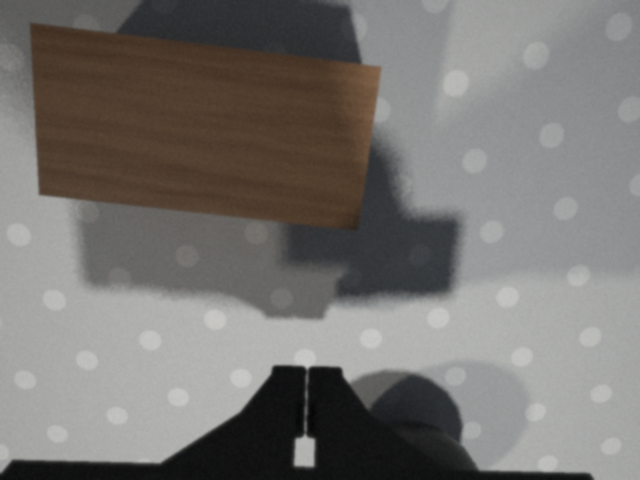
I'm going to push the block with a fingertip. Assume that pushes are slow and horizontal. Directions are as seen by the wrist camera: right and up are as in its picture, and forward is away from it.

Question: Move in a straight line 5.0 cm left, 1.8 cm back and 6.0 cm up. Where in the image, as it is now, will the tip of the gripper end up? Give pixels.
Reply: (90, 148)

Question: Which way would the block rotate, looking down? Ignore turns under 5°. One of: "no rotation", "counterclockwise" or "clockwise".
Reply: clockwise
